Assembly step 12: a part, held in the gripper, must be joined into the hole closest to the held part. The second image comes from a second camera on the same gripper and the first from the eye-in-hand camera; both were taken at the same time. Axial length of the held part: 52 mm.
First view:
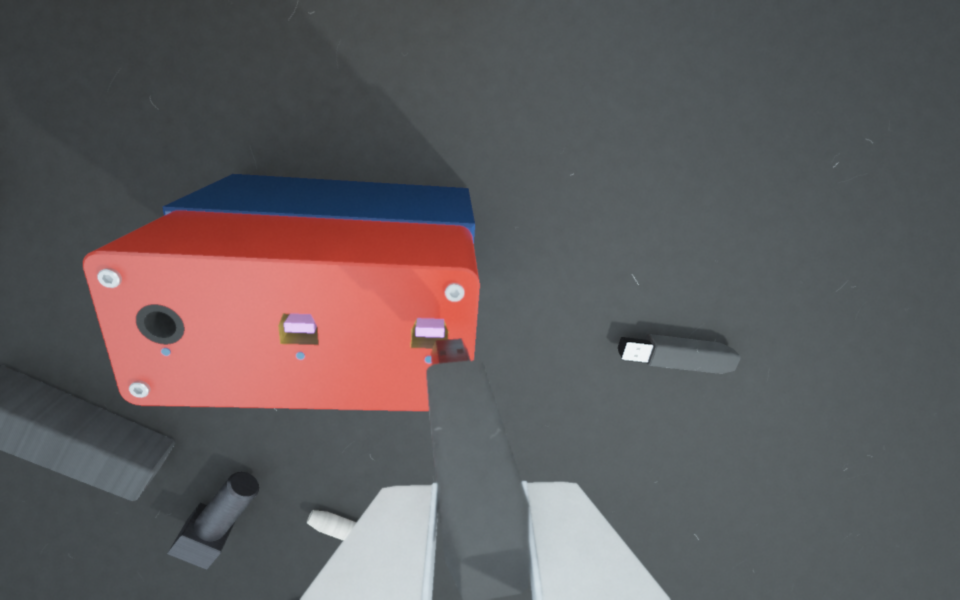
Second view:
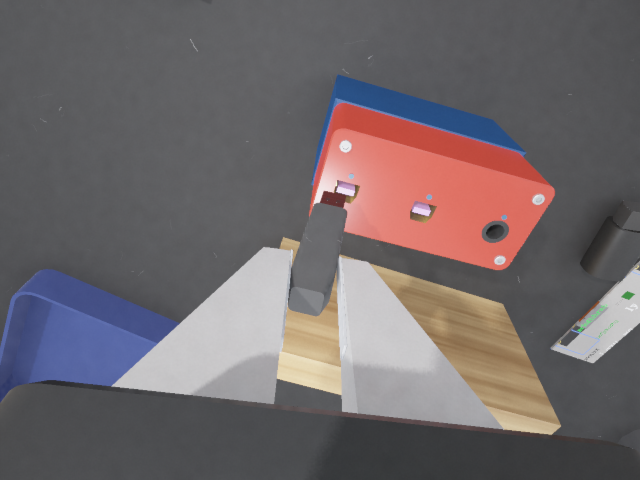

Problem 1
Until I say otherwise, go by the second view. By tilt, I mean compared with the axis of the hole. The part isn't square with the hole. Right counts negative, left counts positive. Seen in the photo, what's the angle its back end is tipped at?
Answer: 5.9°

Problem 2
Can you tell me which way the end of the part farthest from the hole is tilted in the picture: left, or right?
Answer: Left

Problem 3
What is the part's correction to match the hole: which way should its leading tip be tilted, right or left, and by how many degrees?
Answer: Left, 5.9 degrees

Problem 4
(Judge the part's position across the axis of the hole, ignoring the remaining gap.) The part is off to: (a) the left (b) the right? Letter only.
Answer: a

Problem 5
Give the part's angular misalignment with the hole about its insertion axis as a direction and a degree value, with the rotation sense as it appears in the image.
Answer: anticlockwise 5.1 deg

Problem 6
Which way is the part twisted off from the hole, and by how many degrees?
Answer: Counterclockwise, 5.1°

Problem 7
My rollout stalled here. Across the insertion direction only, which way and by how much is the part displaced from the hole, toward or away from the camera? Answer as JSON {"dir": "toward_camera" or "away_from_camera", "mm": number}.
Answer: {"dir": "toward_camera", "mm": 0.8}
